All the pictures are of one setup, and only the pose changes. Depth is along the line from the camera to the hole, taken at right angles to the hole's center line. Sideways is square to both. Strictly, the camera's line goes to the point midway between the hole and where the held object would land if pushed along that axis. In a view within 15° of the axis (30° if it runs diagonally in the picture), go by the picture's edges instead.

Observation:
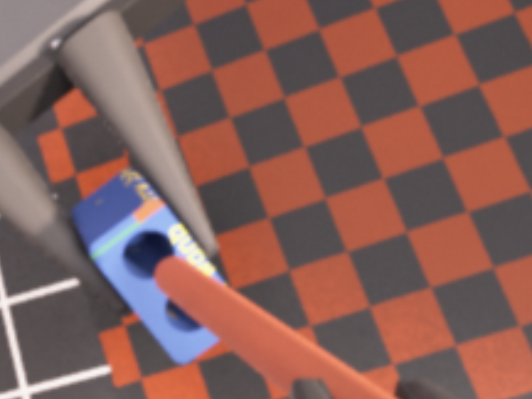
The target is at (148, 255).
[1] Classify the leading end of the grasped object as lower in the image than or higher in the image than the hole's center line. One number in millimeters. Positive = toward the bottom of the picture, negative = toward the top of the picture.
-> -5.1
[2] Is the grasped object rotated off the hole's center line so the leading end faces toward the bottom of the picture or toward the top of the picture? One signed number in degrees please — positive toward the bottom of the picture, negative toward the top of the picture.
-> 7
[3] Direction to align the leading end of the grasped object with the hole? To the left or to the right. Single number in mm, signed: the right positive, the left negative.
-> 0.4
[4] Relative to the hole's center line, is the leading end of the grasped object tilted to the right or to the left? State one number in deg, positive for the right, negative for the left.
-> -4
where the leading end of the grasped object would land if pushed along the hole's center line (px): (148, 238)

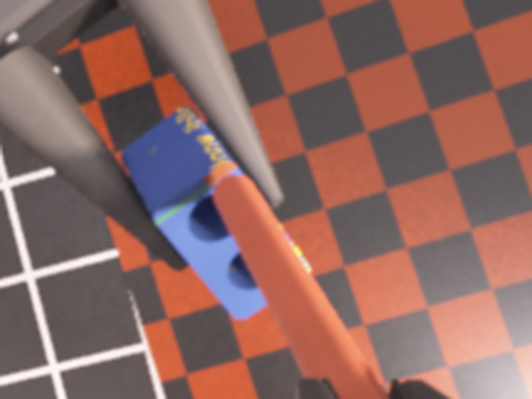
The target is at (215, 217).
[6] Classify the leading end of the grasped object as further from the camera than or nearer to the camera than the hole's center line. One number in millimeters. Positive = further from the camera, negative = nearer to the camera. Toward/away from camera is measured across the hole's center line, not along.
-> -11.1
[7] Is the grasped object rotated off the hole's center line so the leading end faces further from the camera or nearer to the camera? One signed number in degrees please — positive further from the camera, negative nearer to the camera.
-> 9
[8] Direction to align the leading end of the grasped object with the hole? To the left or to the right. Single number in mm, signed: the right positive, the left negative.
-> -7.3
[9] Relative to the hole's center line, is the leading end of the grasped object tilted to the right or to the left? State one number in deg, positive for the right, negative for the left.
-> 3
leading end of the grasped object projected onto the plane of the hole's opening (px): (220, 174)

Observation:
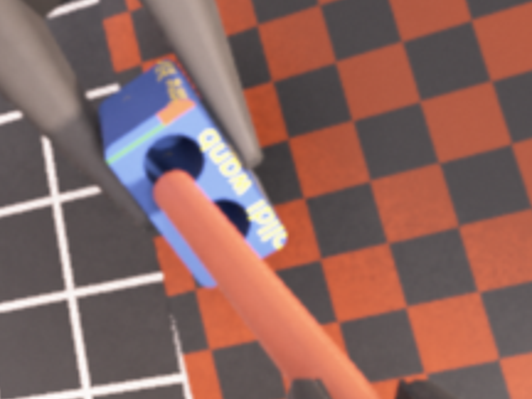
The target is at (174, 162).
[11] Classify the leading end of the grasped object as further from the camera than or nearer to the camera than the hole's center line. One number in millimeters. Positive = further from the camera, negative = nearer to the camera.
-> 5.6
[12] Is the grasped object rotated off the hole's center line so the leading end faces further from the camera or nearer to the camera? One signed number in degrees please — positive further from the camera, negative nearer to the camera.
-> -5
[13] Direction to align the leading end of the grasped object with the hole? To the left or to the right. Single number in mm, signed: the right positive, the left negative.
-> 2.2
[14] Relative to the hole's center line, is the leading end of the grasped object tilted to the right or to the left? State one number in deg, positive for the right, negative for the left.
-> -11
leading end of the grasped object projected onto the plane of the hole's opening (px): (171, 184)

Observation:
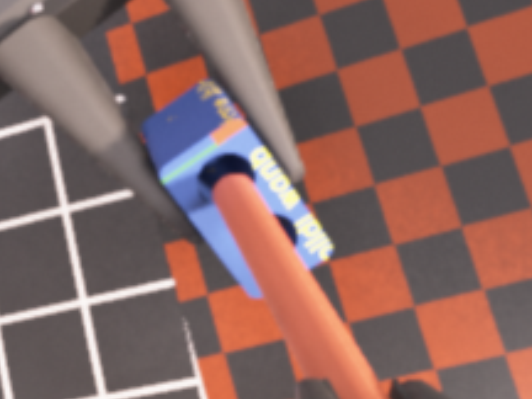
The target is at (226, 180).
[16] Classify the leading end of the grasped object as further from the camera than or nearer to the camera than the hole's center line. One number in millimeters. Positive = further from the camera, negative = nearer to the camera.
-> 0.0
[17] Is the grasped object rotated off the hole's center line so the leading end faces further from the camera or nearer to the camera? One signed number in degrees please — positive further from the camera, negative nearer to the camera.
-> 0
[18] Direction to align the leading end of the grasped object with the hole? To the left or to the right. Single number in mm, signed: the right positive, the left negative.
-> 0.0
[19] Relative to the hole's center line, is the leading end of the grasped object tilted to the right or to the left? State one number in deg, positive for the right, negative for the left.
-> 0
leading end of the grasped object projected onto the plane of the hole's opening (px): (226, 180)
